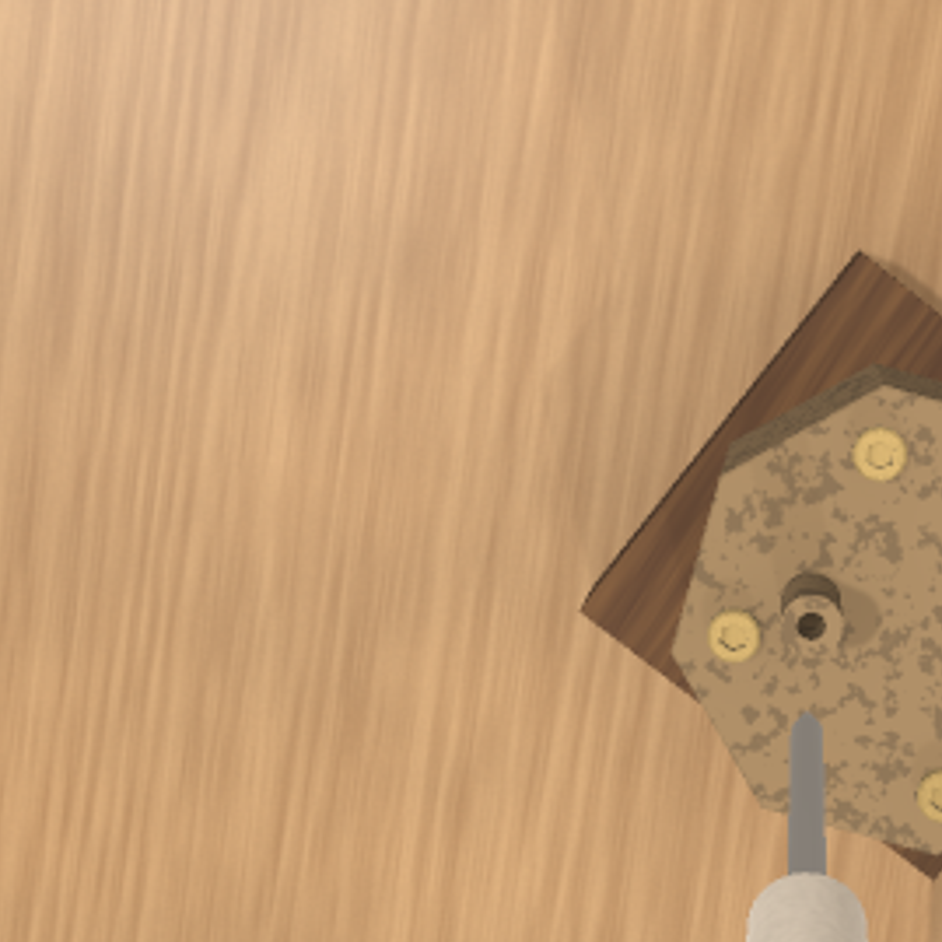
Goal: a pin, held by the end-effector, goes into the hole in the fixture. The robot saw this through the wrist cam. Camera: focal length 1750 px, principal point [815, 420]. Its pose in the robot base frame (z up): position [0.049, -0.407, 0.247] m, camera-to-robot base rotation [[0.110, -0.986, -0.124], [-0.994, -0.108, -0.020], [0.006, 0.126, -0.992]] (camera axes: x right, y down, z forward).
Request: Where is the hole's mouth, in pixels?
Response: [811, 626]
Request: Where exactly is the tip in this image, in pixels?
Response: [806, 713]
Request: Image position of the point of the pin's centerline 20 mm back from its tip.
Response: [806, 808]
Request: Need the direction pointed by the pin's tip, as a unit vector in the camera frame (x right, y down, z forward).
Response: [-0.01, -0.22, 0.98]
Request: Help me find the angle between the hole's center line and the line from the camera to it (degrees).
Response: 14°
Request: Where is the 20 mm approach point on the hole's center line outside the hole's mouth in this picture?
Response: [812, 674]
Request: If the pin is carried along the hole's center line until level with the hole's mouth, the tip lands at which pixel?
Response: [806, 623]
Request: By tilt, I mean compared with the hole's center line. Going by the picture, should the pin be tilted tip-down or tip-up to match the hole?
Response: tip-down
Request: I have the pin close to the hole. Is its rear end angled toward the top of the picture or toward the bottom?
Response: Bottom
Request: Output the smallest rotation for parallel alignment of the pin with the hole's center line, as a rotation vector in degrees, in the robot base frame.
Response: [-1, 5, 0]
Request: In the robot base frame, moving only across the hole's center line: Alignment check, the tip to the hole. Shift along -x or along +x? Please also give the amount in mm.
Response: -x, 0.2 mm
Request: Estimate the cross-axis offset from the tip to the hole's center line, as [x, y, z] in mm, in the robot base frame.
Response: [-0.2, -0.6, 0.0]
